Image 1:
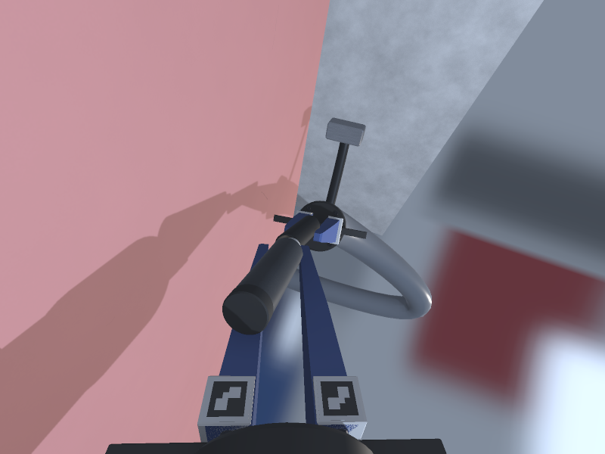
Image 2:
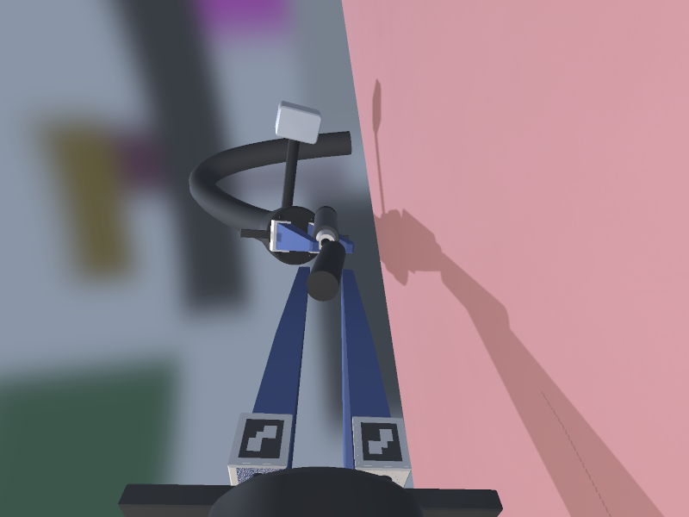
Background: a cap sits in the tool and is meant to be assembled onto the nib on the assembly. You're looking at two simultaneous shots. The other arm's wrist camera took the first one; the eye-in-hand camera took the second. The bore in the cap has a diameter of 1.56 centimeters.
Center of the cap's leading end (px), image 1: [286, 245]
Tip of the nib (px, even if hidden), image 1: [293, 243]
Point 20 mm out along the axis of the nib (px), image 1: [299, 234]
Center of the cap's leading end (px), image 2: [333, 252]
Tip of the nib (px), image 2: [325, 246]
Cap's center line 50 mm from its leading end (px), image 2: [324, 280]
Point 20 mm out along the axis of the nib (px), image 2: [325, 255]
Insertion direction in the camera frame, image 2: [-0.05, -0.34, 0.94]
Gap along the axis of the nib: 0.18 cm
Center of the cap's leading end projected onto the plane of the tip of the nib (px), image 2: [333, 251]
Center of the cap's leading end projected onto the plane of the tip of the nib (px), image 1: [285, 246]
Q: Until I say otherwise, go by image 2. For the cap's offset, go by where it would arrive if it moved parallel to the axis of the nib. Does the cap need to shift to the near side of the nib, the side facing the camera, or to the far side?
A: near
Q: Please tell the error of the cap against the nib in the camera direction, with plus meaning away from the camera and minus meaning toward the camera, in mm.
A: +4.4 mm
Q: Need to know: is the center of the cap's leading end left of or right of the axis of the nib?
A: Right
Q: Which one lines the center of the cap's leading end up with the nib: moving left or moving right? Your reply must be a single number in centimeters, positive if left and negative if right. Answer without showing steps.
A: 0.50
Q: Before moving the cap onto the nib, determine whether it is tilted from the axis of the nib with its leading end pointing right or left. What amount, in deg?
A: Right, 7°
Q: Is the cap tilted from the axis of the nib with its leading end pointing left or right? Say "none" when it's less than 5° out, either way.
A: Right
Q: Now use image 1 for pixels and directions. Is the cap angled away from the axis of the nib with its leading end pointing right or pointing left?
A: Left
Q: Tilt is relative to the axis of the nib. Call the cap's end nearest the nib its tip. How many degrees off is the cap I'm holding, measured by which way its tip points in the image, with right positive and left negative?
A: -7°
